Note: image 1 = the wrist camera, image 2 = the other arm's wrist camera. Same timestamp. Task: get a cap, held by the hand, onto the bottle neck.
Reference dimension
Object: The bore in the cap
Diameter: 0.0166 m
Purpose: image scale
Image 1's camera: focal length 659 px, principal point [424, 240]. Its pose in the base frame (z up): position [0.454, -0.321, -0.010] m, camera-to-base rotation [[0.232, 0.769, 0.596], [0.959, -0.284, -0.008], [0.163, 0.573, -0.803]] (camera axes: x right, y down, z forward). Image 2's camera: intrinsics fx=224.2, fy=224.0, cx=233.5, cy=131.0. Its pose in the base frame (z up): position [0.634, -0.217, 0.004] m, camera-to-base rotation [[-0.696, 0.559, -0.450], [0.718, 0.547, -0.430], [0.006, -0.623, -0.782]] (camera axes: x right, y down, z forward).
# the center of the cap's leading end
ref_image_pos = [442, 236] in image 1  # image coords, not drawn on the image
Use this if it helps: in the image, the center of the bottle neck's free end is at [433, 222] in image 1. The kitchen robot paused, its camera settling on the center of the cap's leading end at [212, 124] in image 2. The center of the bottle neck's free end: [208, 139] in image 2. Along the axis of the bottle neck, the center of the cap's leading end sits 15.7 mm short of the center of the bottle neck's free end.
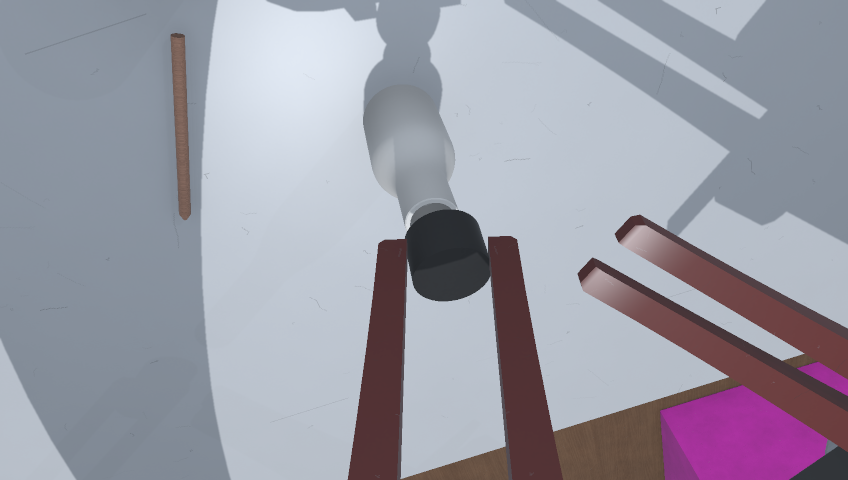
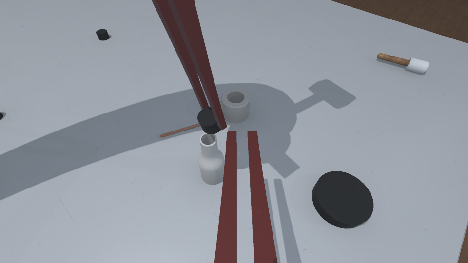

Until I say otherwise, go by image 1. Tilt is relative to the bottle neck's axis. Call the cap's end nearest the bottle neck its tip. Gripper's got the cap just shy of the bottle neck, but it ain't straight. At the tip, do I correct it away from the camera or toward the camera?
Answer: Away
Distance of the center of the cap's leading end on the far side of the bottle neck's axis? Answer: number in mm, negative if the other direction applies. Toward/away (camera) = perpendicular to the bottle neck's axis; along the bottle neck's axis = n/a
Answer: -6
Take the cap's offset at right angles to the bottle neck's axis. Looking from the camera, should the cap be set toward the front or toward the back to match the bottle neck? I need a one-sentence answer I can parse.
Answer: It should be set toward the back.
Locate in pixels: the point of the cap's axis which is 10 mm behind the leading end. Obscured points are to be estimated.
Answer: [449, 265]
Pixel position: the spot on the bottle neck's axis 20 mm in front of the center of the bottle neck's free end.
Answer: [446, 265]
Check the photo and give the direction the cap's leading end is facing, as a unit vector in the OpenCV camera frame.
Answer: [-0.17, -0.71, 0.68]
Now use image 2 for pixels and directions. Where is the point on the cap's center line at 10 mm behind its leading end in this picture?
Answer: [210, 118]
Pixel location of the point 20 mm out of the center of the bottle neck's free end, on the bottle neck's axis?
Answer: [206, 124]
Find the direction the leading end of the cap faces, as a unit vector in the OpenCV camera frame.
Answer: [0.15, 0.53, 0.84]
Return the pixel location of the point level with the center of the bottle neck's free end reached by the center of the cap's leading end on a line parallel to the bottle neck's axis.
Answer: [213, 135]
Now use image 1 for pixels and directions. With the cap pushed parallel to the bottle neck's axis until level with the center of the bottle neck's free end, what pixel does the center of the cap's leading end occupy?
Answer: [431, 204]
